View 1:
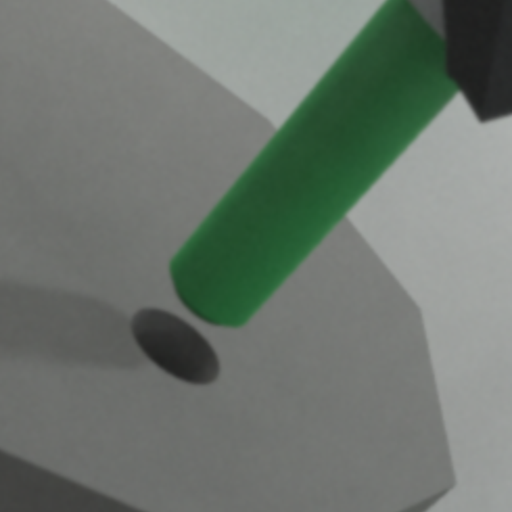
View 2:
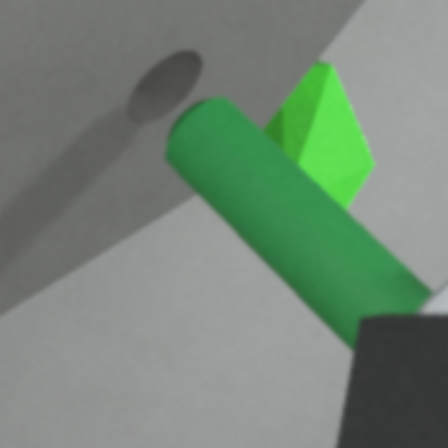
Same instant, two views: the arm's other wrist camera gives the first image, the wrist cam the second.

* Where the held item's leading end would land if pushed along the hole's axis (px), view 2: x=159, y=89
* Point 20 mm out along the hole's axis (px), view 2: x=291, y=219
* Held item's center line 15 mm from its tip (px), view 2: x=292, y=222
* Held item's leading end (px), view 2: x=190, y=123
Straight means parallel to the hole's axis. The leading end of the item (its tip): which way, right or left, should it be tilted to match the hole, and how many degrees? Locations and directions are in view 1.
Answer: Right, 2.2°
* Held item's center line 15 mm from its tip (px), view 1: x=308, y=178
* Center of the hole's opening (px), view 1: x=176, y=346
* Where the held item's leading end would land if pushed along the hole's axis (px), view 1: x=169, y=341
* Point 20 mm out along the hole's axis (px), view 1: x=308, y=182
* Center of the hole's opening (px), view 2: x=165, y=87
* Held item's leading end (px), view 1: x=201, y=301
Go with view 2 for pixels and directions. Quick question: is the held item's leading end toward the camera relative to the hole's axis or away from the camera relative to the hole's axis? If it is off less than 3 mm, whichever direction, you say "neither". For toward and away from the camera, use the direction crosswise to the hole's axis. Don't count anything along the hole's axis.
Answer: neither
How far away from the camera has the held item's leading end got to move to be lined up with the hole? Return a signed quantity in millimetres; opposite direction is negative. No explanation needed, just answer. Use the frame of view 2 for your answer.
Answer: 0.5
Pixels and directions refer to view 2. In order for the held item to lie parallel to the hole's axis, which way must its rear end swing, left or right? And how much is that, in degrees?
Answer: 1.8 degrees left
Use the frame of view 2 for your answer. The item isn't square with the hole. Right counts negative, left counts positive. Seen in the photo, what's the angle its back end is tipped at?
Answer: -1.8°
